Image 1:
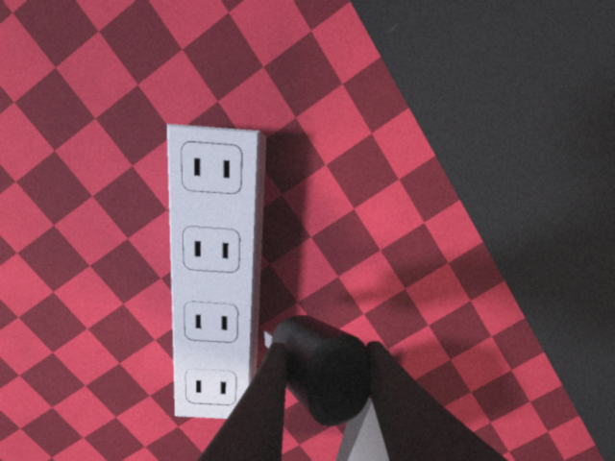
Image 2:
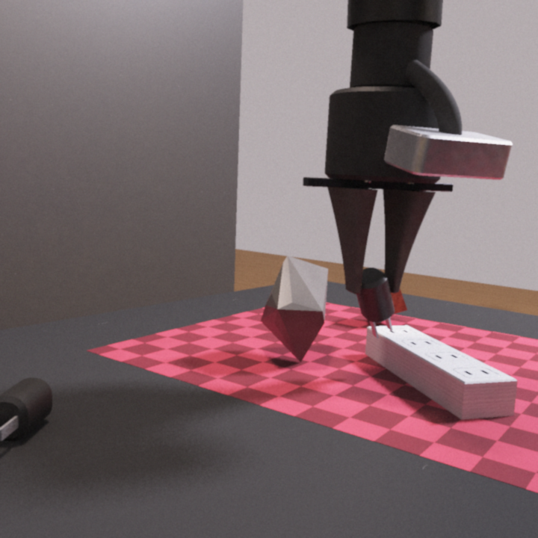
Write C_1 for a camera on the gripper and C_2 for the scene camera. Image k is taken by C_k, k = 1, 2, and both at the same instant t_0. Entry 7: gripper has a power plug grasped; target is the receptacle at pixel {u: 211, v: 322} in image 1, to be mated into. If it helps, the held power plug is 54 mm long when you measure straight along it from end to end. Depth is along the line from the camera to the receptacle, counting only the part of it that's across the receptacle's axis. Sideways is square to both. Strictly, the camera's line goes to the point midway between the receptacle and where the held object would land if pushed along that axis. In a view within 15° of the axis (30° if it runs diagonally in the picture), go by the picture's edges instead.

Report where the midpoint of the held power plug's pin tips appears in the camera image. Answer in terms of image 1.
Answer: (279, 334)
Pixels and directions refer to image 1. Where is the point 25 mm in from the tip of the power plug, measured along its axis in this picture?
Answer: (302, 351)
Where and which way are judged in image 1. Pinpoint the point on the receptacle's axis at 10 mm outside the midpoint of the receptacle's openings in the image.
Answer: (204, 333)
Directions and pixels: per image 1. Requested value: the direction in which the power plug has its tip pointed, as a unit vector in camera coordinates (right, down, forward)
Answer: [-0.43, 0.05, 0.90]
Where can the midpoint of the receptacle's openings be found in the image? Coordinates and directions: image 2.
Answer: (420, 343)
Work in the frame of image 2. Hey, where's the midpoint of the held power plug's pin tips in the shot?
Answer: (382, 332)
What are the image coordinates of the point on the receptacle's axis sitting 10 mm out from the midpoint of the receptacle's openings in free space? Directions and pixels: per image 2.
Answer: (421, 330)
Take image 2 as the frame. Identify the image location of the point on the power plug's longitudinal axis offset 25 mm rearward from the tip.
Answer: (376, 306)
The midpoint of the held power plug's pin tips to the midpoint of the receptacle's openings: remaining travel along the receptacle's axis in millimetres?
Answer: 10 mm
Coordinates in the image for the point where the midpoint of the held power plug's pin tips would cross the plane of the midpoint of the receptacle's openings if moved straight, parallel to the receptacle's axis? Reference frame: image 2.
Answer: (382, 345)
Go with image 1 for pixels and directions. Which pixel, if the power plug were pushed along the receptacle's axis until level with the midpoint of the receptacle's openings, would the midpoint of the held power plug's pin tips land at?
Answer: (280, 323)
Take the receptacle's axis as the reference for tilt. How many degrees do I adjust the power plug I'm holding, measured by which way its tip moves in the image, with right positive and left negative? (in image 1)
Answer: 18°
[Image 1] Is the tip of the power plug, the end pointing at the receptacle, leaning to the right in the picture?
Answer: No
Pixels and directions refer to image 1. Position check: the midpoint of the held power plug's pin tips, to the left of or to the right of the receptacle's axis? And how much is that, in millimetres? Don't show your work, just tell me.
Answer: 32 mm right
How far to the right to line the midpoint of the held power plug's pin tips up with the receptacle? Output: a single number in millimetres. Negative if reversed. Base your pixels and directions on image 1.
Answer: -32
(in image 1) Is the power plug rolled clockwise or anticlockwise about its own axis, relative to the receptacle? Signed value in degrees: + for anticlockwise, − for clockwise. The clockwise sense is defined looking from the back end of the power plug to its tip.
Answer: +5
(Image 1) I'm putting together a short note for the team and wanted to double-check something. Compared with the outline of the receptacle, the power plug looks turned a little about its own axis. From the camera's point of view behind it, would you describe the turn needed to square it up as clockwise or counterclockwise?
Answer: Clockwise
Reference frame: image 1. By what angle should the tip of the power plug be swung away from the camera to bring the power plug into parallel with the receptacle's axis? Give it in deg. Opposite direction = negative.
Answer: -23
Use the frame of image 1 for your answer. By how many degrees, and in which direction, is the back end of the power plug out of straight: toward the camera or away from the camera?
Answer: 23°, toward the camera
